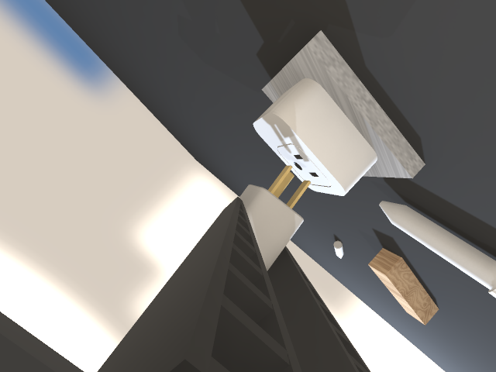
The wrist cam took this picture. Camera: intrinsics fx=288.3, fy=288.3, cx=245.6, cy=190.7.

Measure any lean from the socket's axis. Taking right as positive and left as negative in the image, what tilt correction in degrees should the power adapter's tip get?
8°

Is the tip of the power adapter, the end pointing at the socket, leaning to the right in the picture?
No

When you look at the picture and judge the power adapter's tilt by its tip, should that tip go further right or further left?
The tip should go further right.
